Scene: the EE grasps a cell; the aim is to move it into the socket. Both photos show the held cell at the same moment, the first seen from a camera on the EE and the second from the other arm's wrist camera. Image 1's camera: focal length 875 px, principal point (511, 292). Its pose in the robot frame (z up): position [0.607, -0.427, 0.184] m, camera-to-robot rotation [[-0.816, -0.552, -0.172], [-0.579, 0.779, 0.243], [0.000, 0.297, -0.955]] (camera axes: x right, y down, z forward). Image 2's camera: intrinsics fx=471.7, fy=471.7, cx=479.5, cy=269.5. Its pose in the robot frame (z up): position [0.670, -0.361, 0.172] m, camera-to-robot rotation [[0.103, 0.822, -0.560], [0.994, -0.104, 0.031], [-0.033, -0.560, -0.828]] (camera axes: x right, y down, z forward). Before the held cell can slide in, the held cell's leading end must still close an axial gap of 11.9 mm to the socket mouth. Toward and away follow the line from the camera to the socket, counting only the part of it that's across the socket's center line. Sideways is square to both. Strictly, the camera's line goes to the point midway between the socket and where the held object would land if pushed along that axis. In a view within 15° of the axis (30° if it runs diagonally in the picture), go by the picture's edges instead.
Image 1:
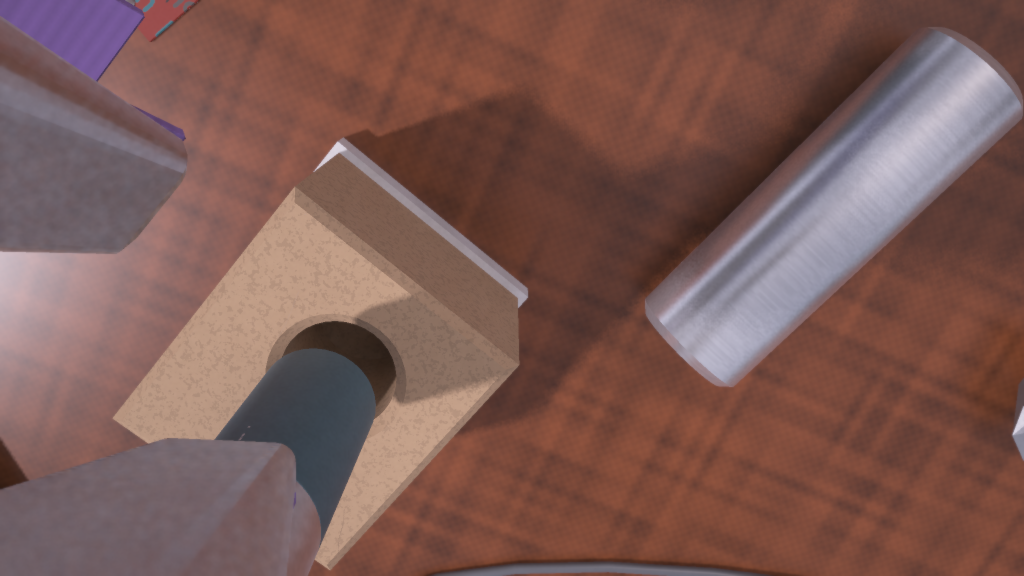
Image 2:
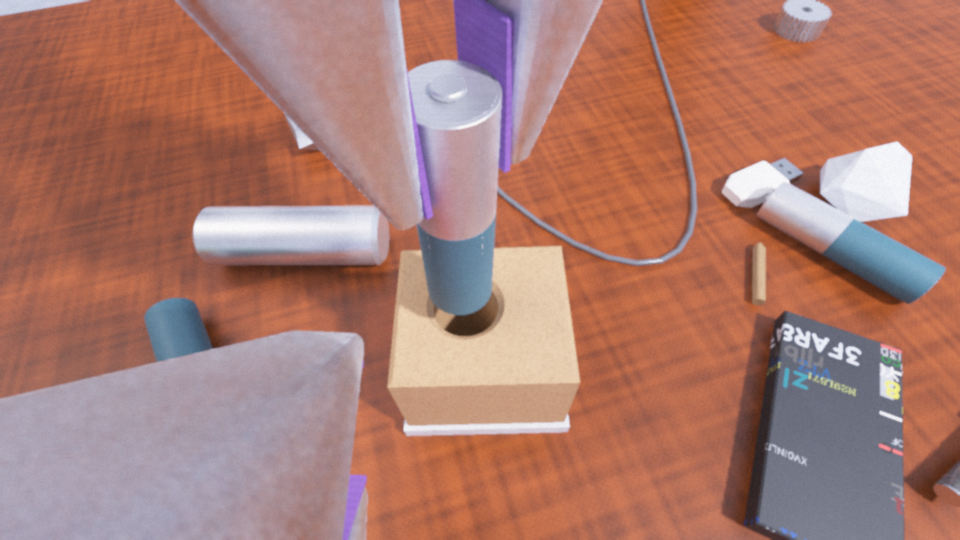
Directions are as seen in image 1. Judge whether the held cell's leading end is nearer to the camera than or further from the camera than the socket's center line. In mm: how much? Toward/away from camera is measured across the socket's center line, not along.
nearer, 1 mm
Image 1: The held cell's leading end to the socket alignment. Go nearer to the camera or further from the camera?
further
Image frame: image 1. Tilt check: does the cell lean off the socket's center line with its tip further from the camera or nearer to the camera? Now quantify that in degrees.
nearer, 2°
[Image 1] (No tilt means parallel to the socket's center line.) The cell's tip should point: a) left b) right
a
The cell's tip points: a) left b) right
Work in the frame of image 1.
b
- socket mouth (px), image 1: (336, 380)
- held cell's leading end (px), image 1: (318, 401)
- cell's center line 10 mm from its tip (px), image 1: (301, 430)
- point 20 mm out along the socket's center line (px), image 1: (310, 433)
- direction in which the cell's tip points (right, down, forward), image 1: [0.04, -0.31, 0.95]
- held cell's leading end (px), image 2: (460, 287)
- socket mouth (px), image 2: (465, 304)
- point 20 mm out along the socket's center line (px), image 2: (461, 267)
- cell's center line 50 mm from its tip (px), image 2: (452, 156)
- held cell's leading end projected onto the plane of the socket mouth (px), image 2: (462, 307)
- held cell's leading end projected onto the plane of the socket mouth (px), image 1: (333, 372)
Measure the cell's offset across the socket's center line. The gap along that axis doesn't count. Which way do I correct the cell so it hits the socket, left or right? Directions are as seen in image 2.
right
